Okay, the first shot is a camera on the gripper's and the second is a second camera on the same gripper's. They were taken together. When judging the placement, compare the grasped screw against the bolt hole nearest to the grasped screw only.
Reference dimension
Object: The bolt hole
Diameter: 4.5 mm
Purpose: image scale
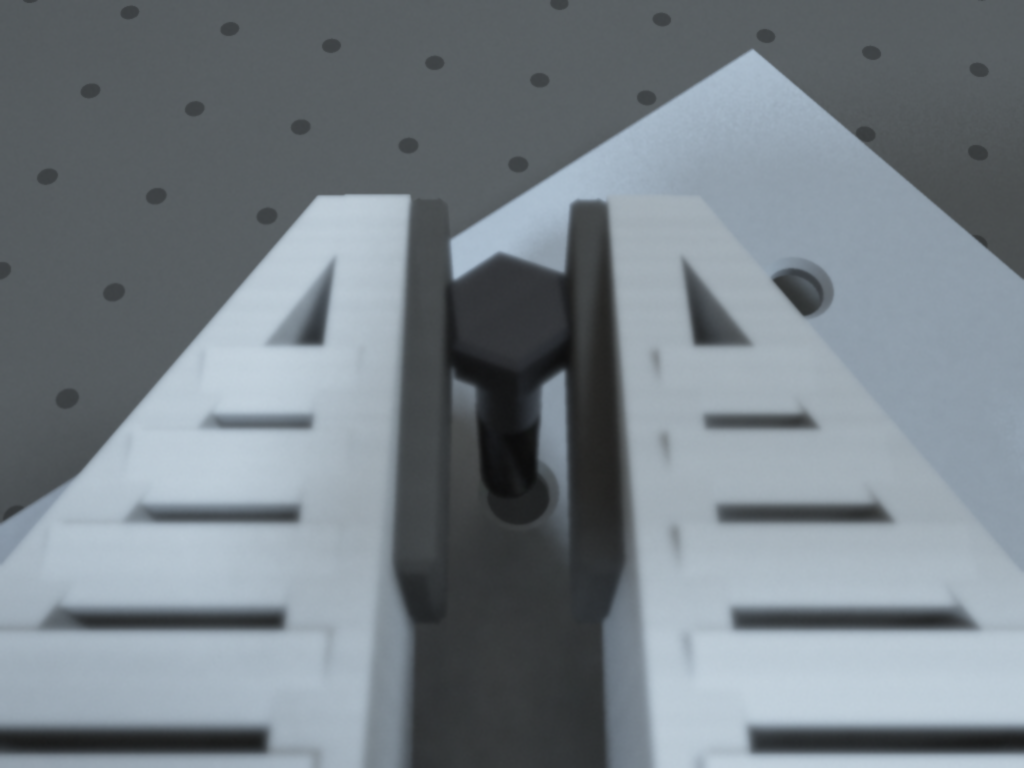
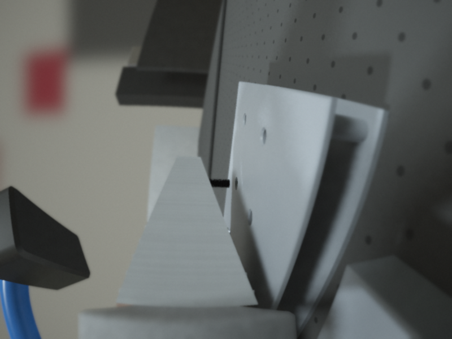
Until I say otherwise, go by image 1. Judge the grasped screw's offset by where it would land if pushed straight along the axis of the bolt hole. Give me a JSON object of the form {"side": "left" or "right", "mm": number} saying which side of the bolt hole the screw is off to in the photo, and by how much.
{"side": "left", "mm": 0.7}

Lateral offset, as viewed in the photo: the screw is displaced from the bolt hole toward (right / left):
Left

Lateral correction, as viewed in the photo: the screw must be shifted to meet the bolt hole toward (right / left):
Right
